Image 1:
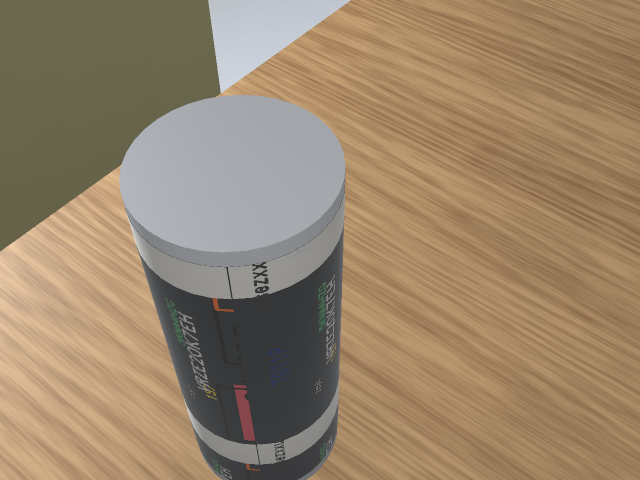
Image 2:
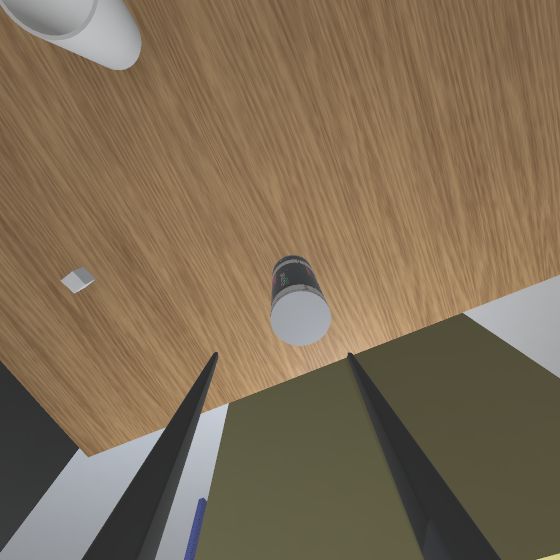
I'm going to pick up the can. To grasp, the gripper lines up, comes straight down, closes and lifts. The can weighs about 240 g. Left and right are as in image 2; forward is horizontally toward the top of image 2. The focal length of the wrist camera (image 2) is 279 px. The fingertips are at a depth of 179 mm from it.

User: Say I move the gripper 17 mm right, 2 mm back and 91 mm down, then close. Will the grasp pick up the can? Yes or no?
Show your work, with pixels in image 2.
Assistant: Open fingertips: [255, 301] and [342, 302]
Their height above the table: 109 mm
Way in: clear.
The fingers overlap it by 25 mm from their tips.
Width at the pads: 52 mm
Once gripped, the pads press on it about 5° from head-on.
Weight: about 240 g
Center of mass: [295, 292], 6 mm horizontally from the middle of where it's gripped
The pads can hold that.
Answer: Yes
